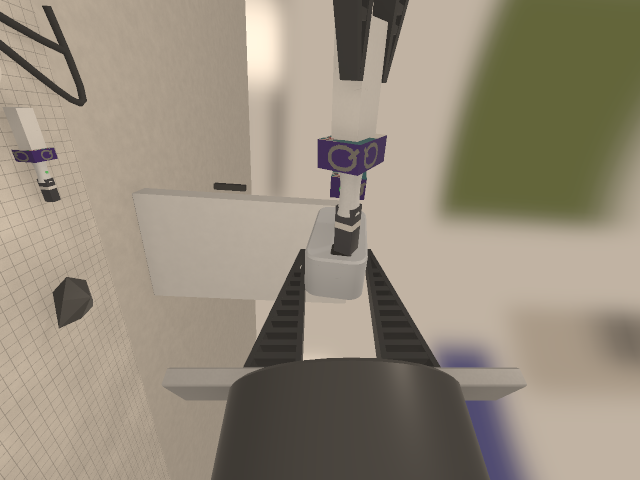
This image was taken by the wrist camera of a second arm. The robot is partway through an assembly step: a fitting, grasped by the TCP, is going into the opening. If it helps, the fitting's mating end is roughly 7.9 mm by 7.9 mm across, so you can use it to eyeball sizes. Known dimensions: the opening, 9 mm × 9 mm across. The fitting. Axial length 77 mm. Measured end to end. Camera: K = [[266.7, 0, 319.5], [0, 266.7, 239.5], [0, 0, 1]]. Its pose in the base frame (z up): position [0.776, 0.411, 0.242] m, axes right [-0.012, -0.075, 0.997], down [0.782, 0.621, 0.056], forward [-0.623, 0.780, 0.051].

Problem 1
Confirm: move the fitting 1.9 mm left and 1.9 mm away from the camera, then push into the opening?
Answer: No. Turn the fitting 26° counterclockwise, as seen from its back end. Then make that move, and slide it straight in.
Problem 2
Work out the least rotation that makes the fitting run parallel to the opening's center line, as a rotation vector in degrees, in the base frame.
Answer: [-2, 1, -1]
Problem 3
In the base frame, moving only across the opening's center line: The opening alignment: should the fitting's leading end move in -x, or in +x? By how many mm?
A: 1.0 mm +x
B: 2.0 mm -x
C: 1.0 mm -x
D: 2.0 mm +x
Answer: B
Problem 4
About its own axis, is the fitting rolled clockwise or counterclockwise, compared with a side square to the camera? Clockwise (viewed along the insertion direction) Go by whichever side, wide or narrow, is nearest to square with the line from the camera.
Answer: clockwise
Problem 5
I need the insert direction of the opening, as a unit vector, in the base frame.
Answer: [0.36, 0.93, 0.03]
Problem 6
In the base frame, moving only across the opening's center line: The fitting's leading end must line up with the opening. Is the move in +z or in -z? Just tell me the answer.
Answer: -z
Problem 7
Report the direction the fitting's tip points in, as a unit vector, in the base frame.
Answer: [0.35, 0.94, 0.06]
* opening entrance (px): [341, 250]
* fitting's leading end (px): [345, 249]
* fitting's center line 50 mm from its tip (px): [354, 123]
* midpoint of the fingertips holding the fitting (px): [364, 81]
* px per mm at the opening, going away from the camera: 1.2
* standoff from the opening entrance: 1.8 mm
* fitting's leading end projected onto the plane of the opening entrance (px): [345, 252]
